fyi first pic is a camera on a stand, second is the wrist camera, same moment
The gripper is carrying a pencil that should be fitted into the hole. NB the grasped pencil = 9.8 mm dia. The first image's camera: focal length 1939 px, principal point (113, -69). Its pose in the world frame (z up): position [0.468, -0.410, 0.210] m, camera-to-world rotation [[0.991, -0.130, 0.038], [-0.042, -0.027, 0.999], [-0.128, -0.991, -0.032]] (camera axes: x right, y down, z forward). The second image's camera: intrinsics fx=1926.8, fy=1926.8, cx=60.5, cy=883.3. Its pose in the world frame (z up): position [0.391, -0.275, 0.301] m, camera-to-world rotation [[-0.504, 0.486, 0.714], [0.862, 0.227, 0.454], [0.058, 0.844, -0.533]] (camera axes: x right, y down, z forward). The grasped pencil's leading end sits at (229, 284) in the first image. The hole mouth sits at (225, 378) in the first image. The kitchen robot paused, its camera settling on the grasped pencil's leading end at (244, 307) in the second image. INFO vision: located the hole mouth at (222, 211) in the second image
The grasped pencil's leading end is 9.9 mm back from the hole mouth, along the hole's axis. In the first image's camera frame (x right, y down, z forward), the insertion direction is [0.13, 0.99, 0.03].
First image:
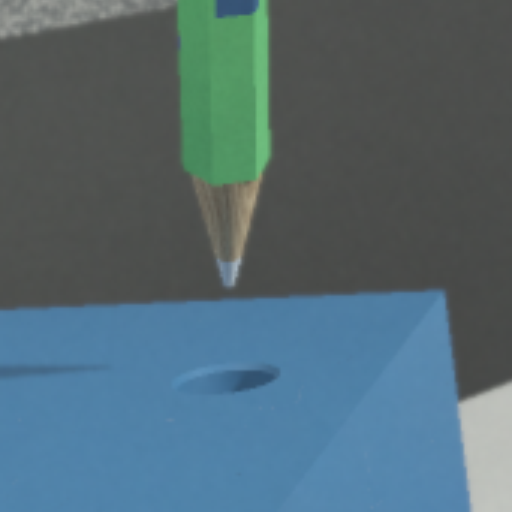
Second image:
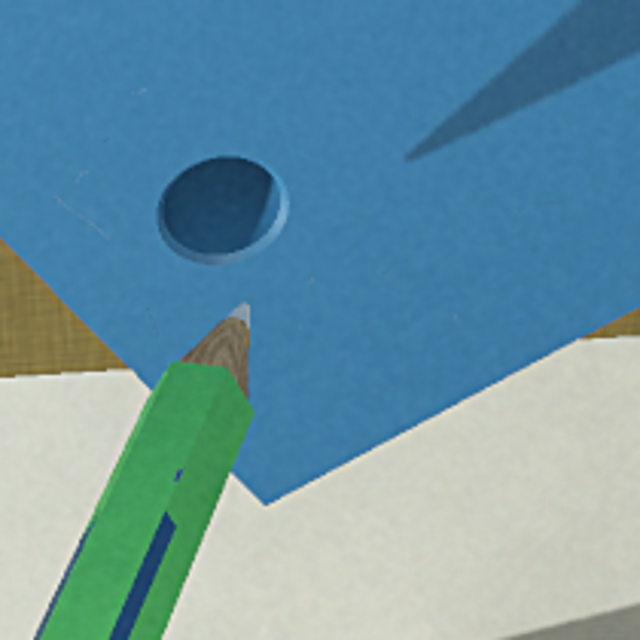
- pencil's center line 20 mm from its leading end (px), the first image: (225, 131)
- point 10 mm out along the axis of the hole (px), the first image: (214, 290)
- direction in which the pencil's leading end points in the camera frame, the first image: [0.04, 0.92, 0.40]
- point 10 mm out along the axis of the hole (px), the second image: (233, 283)
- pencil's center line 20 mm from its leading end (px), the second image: (188, 432)
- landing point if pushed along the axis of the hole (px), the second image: (232, 236)
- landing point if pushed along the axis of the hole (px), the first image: (240, 370)
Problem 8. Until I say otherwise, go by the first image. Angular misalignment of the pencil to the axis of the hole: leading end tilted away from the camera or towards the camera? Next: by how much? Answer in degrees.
22° away
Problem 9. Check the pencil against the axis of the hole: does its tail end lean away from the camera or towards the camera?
towards
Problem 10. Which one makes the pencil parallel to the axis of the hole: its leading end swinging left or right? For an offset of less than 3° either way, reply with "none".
right
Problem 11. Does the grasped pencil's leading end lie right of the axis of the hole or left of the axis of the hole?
right
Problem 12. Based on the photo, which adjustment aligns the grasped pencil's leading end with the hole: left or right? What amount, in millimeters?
2 mm left
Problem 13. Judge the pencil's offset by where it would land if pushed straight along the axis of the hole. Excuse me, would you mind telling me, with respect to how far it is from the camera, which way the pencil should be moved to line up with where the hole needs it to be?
Nearer the camera
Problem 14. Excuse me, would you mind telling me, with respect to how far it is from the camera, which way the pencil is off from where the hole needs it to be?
Too far from the camera
